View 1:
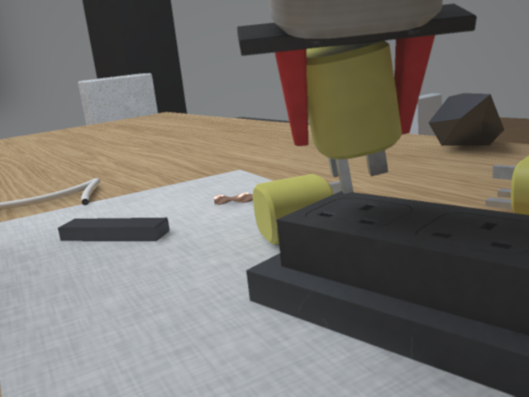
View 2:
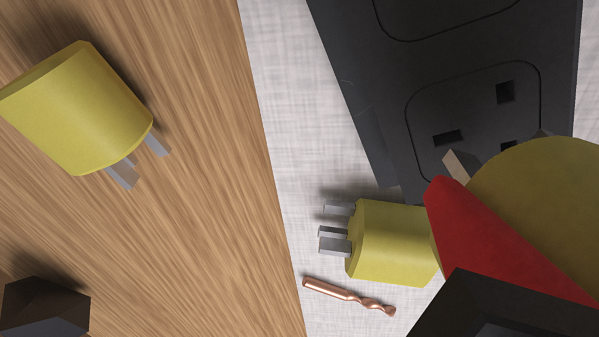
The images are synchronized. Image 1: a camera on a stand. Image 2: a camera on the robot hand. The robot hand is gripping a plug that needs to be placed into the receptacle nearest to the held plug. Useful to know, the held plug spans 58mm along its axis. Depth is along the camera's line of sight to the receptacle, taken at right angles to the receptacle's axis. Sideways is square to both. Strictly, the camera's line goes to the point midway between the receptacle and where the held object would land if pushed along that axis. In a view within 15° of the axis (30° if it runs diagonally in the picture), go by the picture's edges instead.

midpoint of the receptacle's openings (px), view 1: (358, 211)
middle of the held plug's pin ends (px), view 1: (362, 177)
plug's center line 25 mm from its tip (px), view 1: (353, 124)
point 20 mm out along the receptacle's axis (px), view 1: (355, 169)
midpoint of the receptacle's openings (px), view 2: (473, 132)
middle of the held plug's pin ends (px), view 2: (480, 162)
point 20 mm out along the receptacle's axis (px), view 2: (493, 176)
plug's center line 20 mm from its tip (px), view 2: (520, 216)
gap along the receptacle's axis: 0.0158 m
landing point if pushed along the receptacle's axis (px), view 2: (466, 128)
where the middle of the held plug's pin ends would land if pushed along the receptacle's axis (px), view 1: (364, 211)

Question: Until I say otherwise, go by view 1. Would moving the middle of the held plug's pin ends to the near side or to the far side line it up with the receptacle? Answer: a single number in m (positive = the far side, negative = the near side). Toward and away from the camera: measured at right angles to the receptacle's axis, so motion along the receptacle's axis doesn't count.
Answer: -0.0005

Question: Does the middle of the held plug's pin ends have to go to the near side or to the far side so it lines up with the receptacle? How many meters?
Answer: 0.0005 m to the near side

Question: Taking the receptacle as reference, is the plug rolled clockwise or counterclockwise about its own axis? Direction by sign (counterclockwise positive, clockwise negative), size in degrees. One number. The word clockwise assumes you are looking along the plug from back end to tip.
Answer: -43

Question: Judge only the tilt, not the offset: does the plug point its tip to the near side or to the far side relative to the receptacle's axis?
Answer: far side

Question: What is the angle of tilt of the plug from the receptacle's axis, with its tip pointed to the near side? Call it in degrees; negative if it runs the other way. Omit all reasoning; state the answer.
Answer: -8

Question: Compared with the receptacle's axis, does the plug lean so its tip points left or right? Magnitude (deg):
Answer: 6° right

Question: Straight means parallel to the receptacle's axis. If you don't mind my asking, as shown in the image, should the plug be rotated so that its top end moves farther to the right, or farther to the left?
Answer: Its top end should move 6° farther to the right.

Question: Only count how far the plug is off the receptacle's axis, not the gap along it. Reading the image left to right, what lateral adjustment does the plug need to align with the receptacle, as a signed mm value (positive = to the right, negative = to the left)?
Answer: -2.7 mm
